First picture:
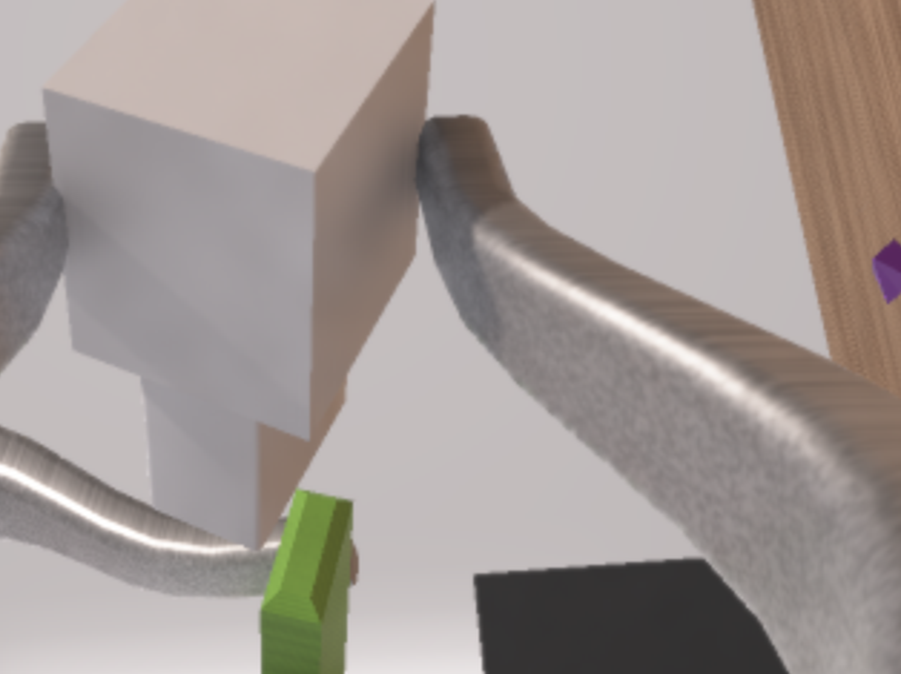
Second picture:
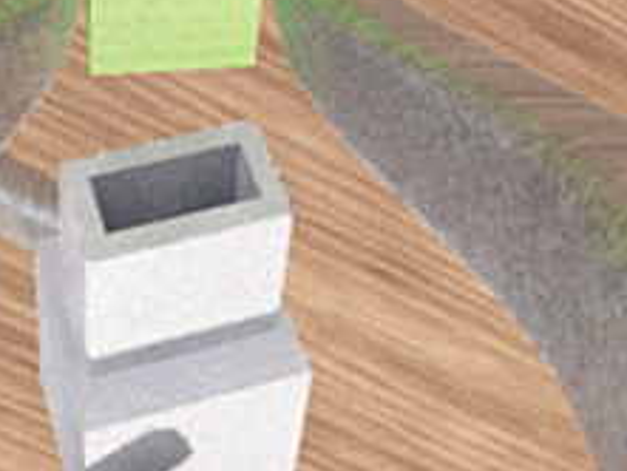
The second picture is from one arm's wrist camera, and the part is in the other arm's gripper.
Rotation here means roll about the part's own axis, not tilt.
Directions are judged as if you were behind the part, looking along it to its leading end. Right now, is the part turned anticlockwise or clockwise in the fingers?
Clockwise
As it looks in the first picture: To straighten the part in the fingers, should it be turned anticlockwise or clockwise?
Anticlockwise
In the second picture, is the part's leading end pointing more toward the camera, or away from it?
Toward
